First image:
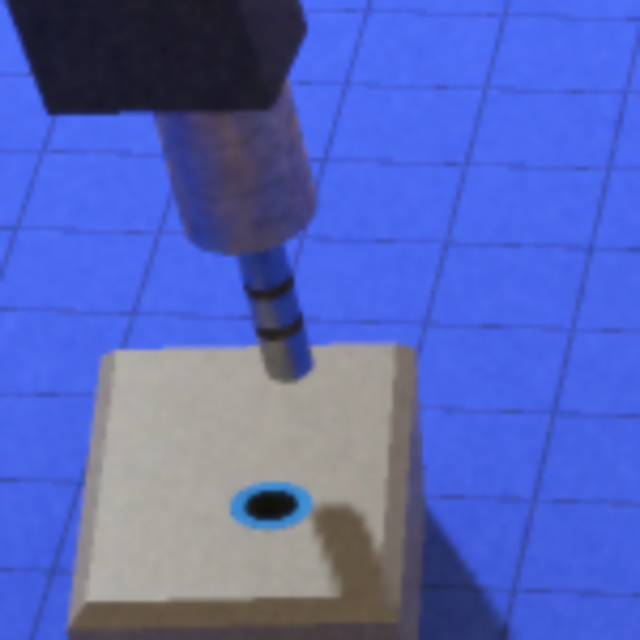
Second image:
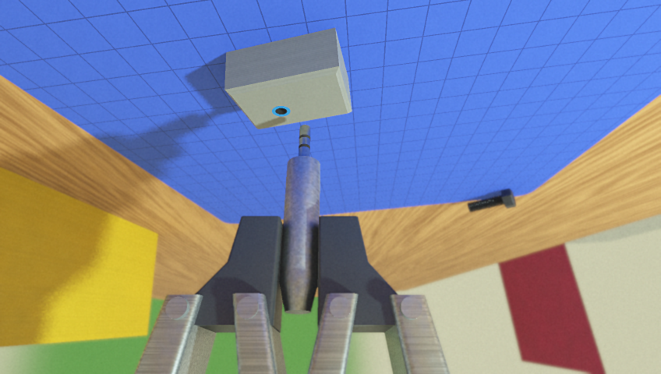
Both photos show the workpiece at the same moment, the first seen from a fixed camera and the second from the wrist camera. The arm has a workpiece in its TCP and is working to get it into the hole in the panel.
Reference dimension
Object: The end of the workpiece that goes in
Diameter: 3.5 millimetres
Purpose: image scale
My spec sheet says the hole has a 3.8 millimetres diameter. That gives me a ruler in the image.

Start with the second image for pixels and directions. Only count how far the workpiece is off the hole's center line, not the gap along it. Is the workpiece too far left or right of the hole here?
right
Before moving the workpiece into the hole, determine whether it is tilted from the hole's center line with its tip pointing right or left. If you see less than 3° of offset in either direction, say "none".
right
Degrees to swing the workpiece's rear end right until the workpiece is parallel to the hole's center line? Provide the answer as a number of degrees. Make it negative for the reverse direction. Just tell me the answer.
4.5
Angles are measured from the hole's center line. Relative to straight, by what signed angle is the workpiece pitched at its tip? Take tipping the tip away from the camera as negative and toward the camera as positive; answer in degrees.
-7.1°
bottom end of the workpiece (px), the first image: [291, 372]
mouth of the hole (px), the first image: [271, 505]
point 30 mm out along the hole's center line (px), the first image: [243, 146]
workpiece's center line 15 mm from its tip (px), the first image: [247, 202]
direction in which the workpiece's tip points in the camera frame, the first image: [0.18, 0.82, 0.55]
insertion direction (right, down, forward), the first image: [0.04, 0.85, 0.52]
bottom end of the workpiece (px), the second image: [305, 126]
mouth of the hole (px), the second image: [281, 111]
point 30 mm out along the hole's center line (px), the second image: [283, 199]
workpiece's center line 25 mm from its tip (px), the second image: [302, 198]
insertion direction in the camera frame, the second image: [-0.07, -0.93, 0.36]
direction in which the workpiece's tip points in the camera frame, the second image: [0.00, -0.88, 0.47]
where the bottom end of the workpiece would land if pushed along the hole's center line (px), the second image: [304, 109]
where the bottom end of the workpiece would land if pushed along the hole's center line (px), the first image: [296, 446]
